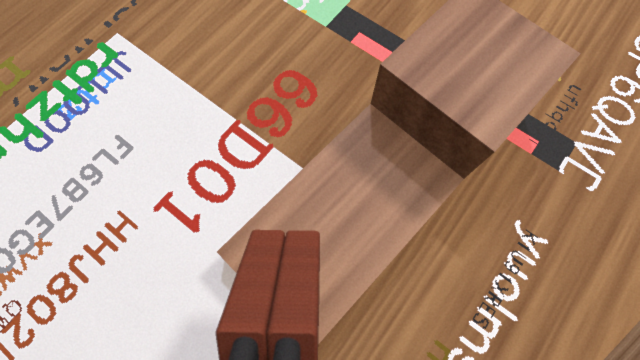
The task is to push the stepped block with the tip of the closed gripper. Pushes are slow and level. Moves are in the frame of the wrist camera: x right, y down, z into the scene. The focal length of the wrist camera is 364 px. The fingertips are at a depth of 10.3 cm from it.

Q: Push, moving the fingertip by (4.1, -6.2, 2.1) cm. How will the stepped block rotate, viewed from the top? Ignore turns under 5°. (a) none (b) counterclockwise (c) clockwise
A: c

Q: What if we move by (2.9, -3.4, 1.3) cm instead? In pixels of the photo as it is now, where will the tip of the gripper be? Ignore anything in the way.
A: (382, 149)

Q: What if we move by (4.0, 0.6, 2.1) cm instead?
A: (409, 270)
